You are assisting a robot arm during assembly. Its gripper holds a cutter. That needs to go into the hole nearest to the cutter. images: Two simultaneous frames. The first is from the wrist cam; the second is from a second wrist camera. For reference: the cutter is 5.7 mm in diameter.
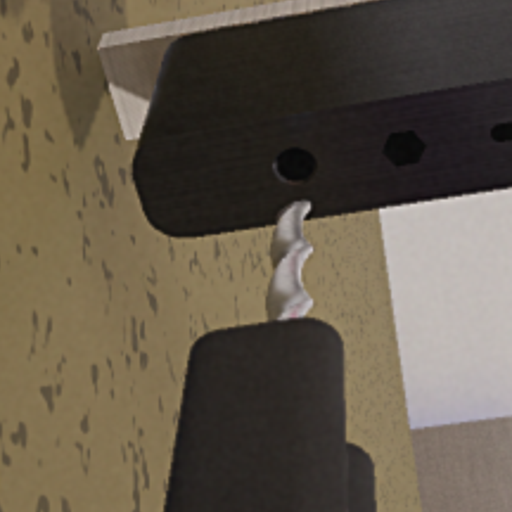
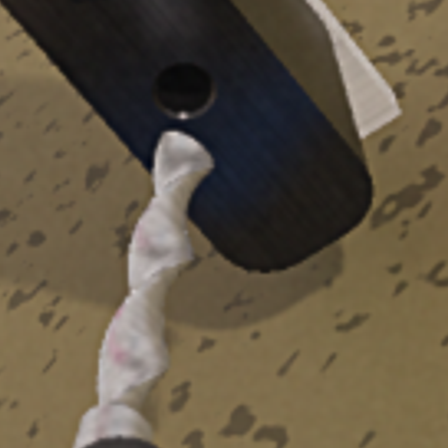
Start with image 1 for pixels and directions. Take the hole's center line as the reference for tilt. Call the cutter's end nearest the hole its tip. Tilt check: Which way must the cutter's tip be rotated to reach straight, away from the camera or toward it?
The tip must be rotated 11° toward the camera.
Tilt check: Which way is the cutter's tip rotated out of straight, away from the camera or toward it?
The tip is rotated 11° away from the camera.
